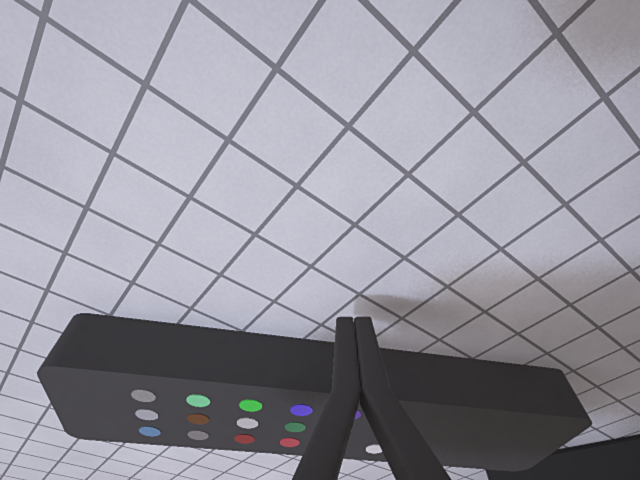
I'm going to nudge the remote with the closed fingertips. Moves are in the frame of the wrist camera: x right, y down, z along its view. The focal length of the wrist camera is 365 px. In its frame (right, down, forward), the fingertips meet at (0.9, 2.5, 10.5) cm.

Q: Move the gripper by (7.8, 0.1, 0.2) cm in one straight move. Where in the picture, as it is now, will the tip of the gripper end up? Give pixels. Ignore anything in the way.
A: (620, 329)

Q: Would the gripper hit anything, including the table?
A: No

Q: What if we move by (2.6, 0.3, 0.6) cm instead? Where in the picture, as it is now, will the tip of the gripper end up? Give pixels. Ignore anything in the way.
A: (438, 334)
